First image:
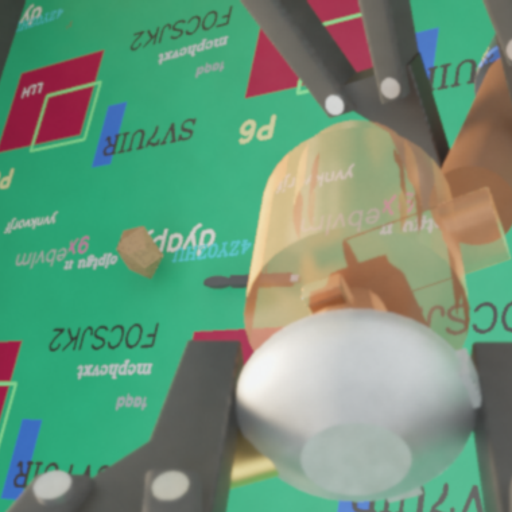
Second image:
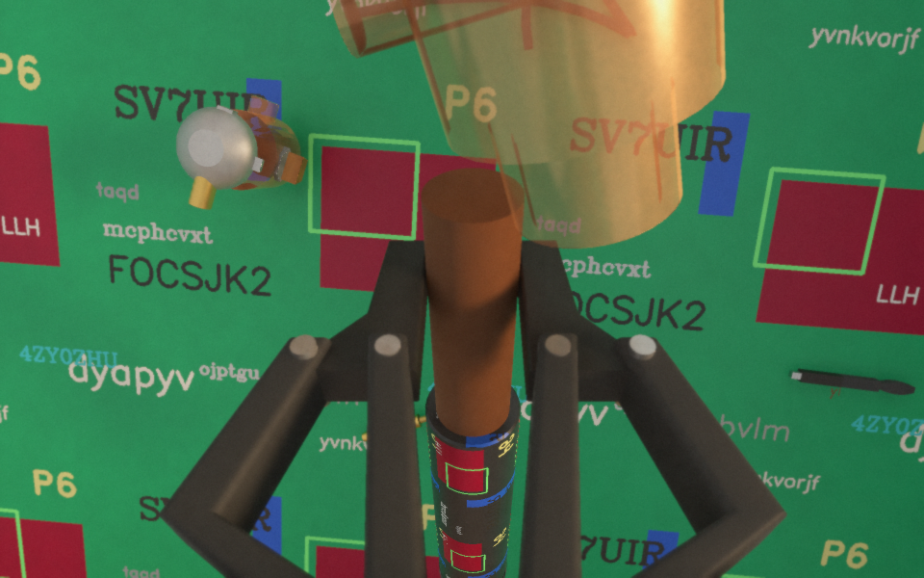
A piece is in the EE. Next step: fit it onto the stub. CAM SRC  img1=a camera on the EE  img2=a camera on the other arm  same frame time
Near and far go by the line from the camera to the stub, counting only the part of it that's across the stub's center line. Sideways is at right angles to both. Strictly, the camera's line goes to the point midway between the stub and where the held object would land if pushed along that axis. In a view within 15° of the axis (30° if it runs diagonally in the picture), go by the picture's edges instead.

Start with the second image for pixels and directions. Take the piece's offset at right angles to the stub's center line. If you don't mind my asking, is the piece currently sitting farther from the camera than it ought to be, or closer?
closer
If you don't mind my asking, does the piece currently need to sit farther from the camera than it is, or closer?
farther
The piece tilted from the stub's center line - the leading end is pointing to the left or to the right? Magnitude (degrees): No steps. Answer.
Right, 17°
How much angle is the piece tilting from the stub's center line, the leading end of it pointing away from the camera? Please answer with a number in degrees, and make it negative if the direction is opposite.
-4
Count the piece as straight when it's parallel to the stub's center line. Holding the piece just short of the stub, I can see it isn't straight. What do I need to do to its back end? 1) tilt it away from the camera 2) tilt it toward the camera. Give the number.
2
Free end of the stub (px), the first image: [472, 207]
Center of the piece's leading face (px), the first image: [357, 177]
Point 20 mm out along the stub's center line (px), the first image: [453, 255]
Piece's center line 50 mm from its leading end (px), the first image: [356, 319]
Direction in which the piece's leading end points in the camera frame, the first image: [0.01, -0.70, 0.71]
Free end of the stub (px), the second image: [472, 193]
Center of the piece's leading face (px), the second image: [594, 203]
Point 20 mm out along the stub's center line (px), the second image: [472, 93]
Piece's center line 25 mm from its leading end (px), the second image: [566, 44]
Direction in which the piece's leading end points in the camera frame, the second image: [0.27, 0.79, 0.55]
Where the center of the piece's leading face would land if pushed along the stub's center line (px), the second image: [587, 246]
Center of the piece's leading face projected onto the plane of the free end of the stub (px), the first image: [369, 159]
